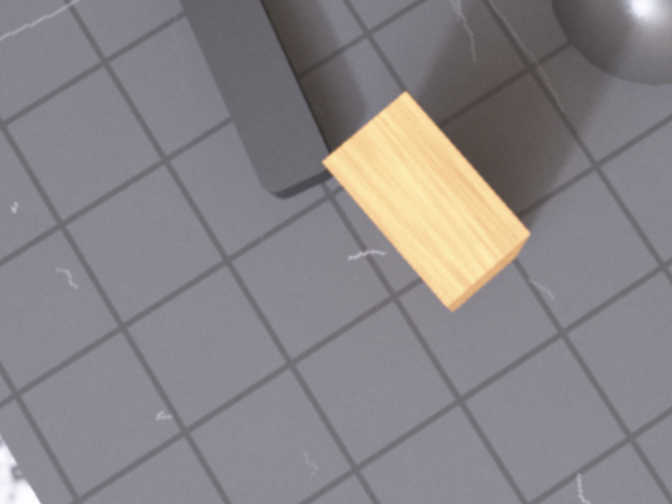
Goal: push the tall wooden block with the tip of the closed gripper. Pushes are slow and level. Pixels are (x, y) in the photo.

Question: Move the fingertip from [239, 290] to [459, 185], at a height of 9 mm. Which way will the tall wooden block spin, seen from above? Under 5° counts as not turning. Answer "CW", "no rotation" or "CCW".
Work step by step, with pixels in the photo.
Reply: In the photo, it goes mostly right.
The center of mass is at [432, 216]. Projected to the push's height, it's at [436, 227].
The push's line passes above the center of mass.
Pushing right, above the center of mass, turns it clockwise.
Answer: CW
